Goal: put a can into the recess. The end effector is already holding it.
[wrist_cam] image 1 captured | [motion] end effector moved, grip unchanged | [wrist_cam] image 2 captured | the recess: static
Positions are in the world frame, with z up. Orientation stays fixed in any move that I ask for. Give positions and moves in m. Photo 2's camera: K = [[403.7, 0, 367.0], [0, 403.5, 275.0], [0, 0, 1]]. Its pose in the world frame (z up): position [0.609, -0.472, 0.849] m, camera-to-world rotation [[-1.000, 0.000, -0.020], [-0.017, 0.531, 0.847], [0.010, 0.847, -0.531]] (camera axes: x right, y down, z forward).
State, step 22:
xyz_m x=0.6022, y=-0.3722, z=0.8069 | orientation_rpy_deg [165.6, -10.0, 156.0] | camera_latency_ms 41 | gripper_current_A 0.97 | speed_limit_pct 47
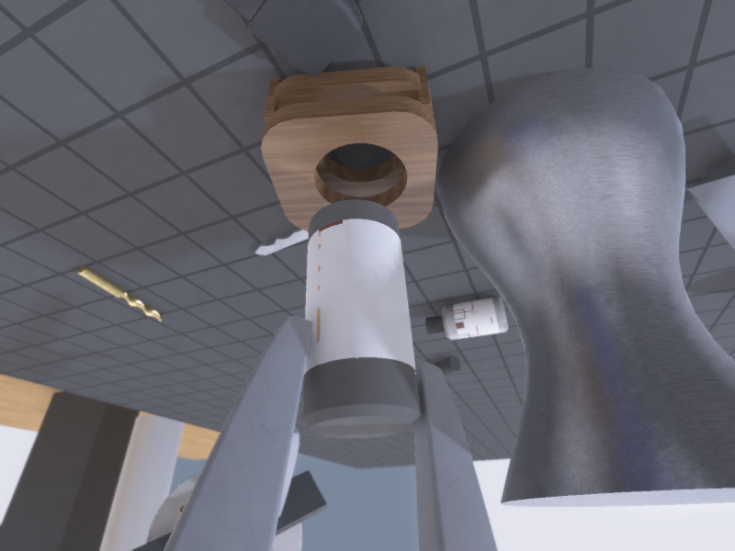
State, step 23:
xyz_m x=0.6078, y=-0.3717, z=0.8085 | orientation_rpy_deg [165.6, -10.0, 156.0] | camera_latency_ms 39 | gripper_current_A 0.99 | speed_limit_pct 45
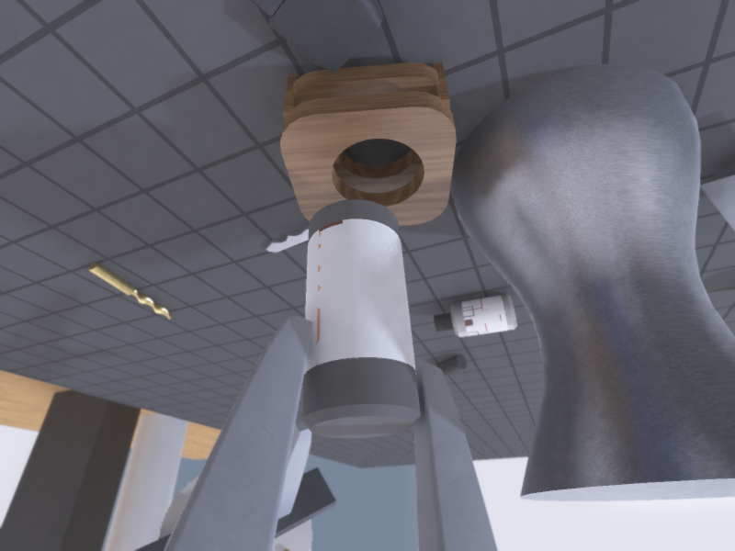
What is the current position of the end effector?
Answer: x=0.6078, y=-0.3717, z=0.8085

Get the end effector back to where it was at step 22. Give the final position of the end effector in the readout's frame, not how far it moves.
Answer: x=0.6022, y=-0.3722, z=0.8069
